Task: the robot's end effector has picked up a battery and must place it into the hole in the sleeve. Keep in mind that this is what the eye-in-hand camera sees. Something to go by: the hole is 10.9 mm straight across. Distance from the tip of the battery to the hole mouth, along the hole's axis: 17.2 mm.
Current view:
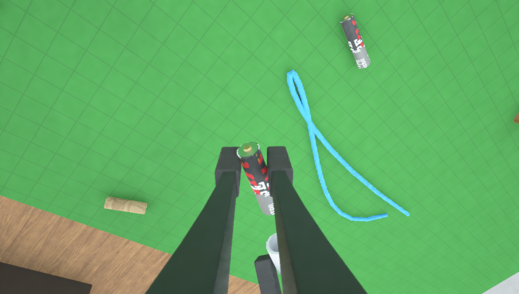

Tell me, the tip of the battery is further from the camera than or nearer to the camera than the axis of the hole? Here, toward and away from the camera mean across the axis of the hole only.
Further

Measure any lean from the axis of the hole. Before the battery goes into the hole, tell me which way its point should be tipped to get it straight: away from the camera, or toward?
Toward

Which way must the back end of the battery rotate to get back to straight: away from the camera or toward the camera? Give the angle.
Away from the camera, 6°

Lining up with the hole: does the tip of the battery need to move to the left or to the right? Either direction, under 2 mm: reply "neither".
Left

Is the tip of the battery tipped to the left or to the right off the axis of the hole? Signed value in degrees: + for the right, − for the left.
-1
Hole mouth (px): (278, 242)
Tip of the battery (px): (270, 207)
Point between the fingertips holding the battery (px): (253, 158)
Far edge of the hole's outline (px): (275, 235)
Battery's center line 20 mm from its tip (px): (261, 183)
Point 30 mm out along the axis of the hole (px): (262, 206)
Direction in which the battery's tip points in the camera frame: [0.26, 0.72, 0.64]
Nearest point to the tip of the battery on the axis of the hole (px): (269, 223)
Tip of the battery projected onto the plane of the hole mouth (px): (279, 226)
